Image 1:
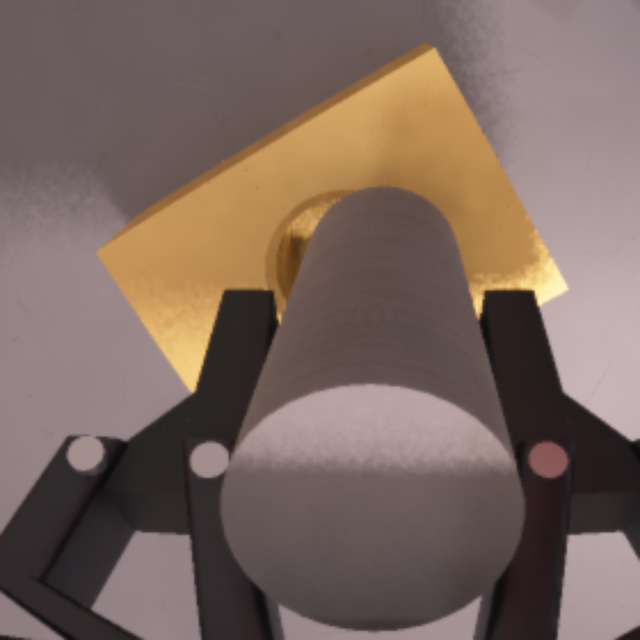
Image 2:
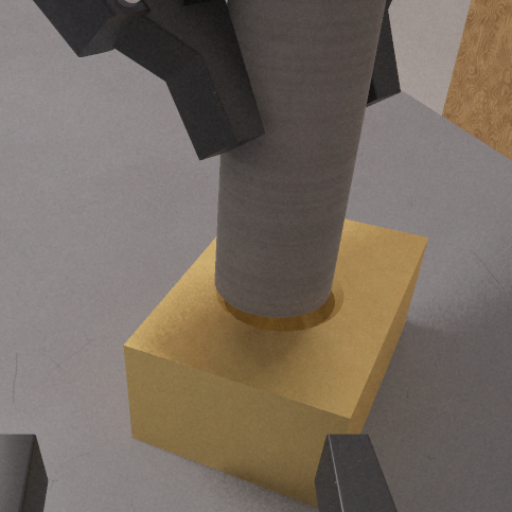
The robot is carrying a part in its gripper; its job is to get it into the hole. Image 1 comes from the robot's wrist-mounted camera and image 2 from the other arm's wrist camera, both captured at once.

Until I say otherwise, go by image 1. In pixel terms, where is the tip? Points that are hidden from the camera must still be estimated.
[383, 260]
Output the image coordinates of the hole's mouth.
[347, 271]
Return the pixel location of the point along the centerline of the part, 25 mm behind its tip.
[381, 306]
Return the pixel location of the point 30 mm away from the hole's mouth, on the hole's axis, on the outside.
[341, 326]
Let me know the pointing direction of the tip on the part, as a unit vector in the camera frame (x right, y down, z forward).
[0.02, -0.25, 0.97]
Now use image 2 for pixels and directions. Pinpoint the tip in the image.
[272, 282]
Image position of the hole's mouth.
[279, 290]
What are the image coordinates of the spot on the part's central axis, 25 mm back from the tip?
[283, 187]
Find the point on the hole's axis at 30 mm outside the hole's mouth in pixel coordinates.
[290, 184]
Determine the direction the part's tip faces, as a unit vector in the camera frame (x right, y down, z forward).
[0.00, 0.73, 0.68]
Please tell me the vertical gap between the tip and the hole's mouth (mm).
8.3
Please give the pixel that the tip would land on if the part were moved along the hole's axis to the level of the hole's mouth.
[269, 309]
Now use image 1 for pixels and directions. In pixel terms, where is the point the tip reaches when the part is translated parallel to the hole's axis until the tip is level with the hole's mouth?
[383, 248]
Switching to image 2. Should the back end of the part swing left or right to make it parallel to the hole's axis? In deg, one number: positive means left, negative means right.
1
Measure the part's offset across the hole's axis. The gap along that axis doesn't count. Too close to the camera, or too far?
Too close.
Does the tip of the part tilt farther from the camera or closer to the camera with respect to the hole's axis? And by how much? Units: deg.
1° closer
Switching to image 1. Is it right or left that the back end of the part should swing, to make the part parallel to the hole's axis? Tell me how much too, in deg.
1° right
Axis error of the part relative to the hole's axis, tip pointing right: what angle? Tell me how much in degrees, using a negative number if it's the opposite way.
1
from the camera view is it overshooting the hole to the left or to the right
to the right
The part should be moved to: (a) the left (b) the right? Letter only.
a
